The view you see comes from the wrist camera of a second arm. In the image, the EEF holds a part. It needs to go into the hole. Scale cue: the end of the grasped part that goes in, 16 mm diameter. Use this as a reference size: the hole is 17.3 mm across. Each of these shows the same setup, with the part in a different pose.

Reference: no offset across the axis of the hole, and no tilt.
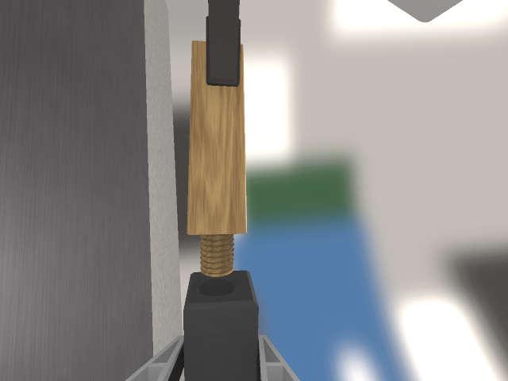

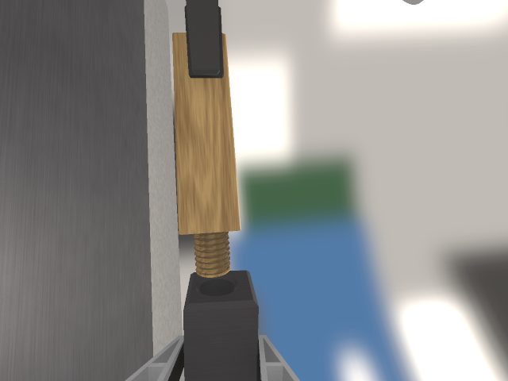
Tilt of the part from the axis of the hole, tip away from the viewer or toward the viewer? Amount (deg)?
1° toward

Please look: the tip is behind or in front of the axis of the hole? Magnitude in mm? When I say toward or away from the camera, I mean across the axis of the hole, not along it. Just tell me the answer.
4.3 mm in front

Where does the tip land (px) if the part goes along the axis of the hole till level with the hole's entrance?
[213, 289]

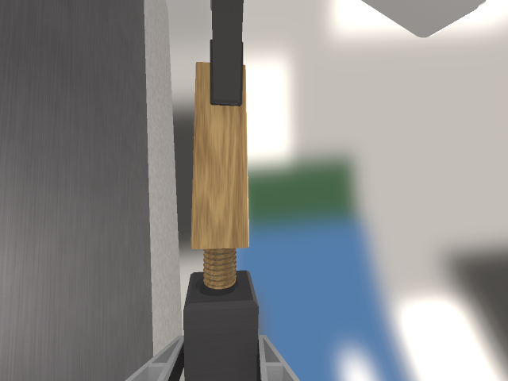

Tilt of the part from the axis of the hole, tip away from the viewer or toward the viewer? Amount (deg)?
0°

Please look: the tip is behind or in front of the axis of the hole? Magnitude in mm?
2.0 mm behind

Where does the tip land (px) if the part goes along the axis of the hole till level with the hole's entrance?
[219, 282]
